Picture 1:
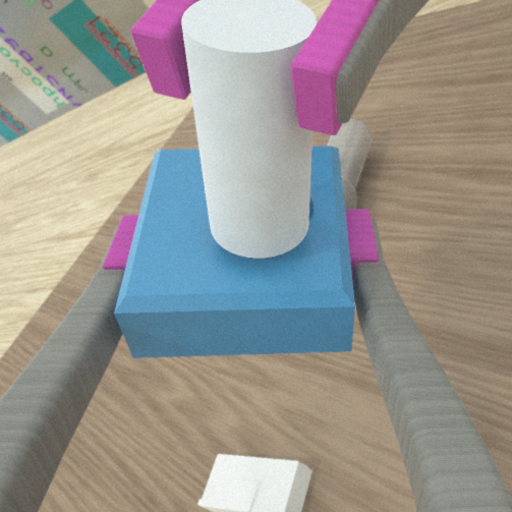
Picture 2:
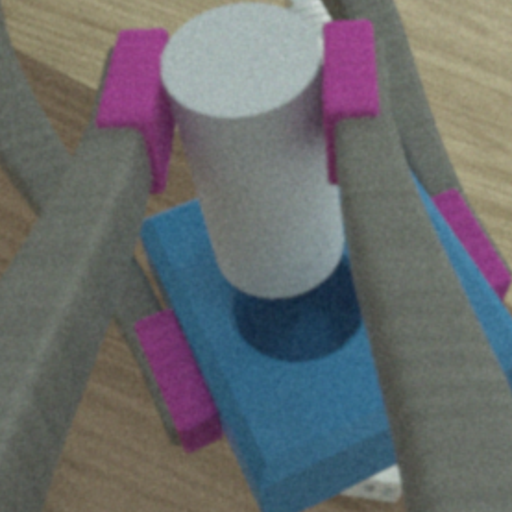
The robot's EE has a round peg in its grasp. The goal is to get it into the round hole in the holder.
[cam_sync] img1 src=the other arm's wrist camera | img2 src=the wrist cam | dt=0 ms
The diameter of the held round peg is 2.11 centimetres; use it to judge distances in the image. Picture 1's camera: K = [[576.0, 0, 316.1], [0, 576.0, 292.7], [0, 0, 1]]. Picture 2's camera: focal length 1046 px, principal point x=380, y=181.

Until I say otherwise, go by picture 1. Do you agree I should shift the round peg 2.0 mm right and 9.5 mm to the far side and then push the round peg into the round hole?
No. Swing the round peg's tail end 2° left, pivoting on its leading end. Then make that move, and push it straight in.
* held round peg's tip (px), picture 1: x=259, y=222
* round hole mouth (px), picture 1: x=267, y=205
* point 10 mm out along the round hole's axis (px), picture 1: x=264, y=169
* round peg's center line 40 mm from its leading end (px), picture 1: x=250, y=39
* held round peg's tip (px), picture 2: x=279, y=243
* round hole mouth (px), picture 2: x=298, y=301
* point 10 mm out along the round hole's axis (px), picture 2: x=294, y=266
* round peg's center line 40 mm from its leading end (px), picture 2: x=244, y=74
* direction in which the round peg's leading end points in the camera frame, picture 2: [0.04, 0.61, 0.79]
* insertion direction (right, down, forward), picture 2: [0.00, 0.62, 0.79]
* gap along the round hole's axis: 3.3 mm
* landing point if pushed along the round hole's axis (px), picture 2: x=281, y=254
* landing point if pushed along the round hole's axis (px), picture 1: x=260, y=233
